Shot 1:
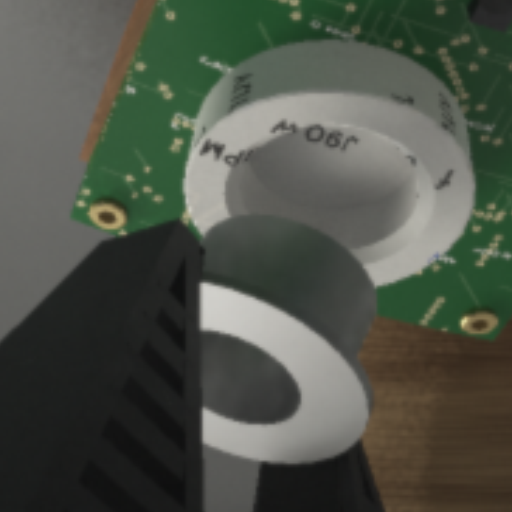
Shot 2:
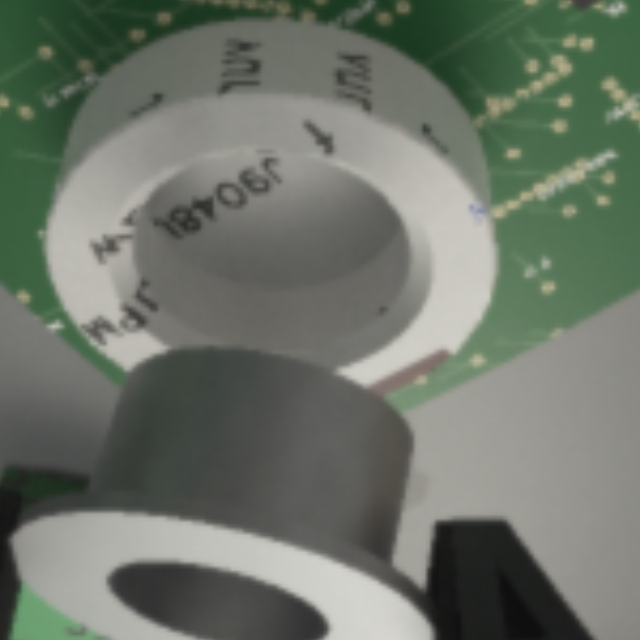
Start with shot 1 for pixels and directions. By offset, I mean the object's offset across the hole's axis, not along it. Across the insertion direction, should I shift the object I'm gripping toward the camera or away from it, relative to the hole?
I should shift it toward the camera.
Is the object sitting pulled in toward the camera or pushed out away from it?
Pushed out away from the camera, 3.7 mm.
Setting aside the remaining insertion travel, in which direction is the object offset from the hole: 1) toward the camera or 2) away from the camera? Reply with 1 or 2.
2
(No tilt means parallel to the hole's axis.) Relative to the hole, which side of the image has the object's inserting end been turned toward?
Right
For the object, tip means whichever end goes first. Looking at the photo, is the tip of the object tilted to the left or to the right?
To the right.
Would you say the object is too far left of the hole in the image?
Yes
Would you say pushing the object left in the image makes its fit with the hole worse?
Yes
